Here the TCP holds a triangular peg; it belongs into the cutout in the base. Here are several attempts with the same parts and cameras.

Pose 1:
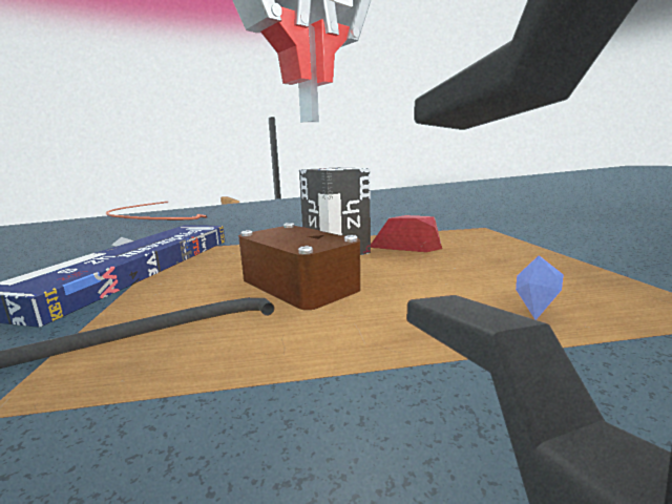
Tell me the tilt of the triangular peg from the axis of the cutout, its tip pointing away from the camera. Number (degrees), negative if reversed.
0
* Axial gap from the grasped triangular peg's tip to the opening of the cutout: 62.0 mm

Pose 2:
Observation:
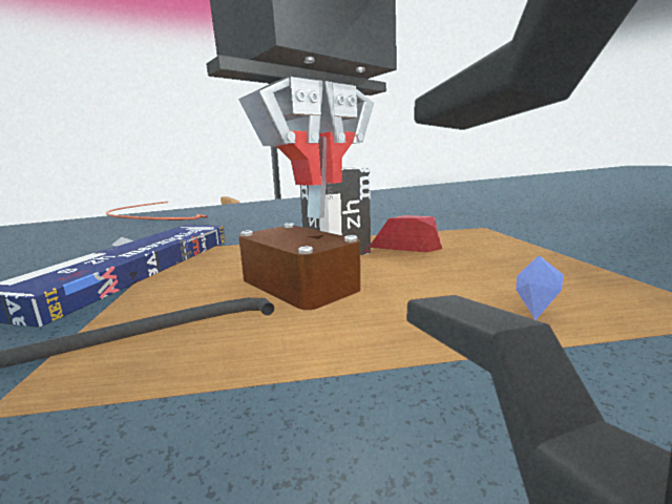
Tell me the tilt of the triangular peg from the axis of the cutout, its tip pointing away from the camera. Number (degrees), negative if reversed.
-5
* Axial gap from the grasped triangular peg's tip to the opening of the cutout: 10.3 mm

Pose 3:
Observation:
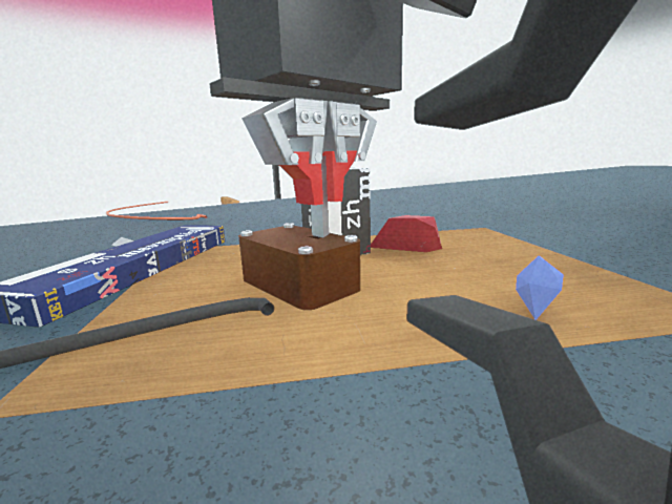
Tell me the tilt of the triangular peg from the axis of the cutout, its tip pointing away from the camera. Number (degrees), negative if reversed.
0
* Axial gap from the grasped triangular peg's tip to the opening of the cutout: 0.2 mm

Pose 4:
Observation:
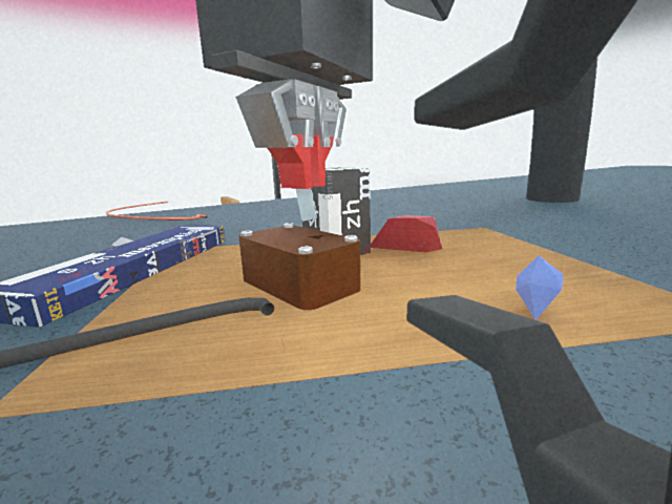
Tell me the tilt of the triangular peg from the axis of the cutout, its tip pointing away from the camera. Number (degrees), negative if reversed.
-12
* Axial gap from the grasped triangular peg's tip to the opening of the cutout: 9.8 mm

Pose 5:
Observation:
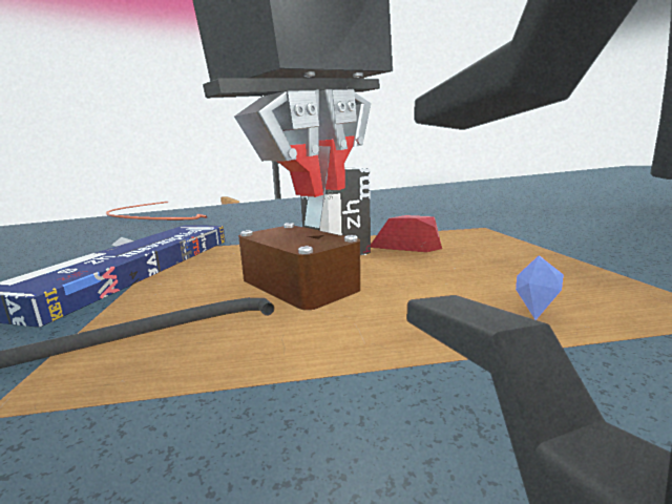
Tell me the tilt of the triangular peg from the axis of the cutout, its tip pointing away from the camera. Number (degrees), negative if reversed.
-7
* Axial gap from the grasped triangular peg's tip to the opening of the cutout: 5.8 mm

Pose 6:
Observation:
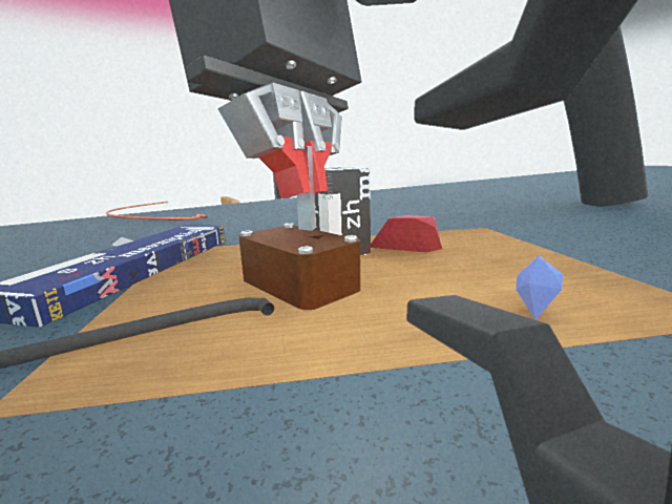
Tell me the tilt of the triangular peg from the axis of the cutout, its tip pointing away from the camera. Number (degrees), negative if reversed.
-2
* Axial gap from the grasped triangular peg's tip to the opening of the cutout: 5.4 mm

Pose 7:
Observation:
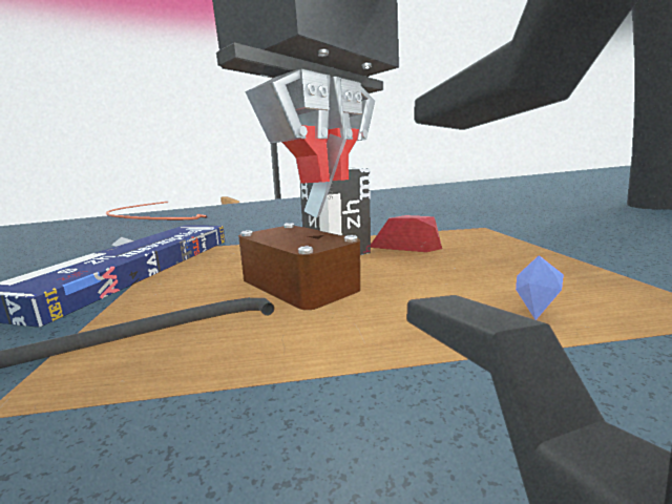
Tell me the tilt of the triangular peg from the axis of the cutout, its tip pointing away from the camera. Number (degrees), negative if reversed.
3
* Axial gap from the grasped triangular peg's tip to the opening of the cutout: 12.5 mm

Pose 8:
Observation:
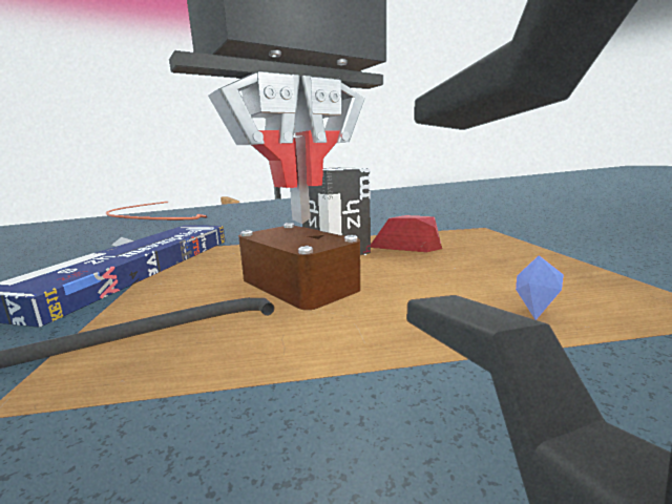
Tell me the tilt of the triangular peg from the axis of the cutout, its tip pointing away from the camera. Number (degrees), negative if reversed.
7
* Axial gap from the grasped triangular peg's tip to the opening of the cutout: 10.4 mm
